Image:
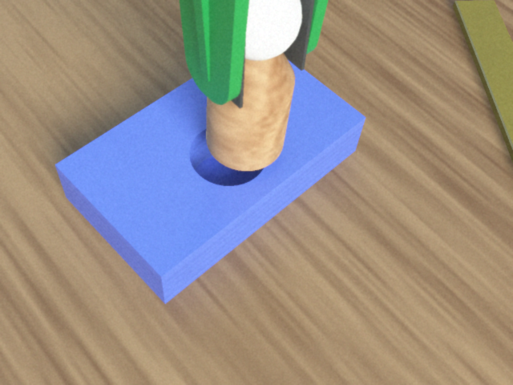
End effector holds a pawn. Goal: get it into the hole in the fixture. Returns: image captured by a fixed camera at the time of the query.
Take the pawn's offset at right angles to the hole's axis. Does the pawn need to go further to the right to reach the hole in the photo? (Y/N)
N

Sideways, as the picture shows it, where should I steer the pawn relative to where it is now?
Further left

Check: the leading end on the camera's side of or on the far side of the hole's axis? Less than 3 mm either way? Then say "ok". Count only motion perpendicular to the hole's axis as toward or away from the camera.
far side

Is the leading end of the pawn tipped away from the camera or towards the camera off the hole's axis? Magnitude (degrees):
1° away

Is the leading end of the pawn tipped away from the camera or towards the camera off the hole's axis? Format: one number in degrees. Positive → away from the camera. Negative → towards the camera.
1
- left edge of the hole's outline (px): [189, 151]
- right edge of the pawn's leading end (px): [282, 142]
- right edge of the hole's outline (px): [267, 156]
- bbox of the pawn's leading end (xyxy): [207, 110, 281, 170]
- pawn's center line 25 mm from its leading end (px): [249, 93]
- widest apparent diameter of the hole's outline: 78 px
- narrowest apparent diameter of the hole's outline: 62 px
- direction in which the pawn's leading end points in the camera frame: [-0.08, 0.53, 0.84]
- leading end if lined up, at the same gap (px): [228, 147]
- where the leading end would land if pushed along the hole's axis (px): [244, 146]
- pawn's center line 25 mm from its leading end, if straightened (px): [248, 92]
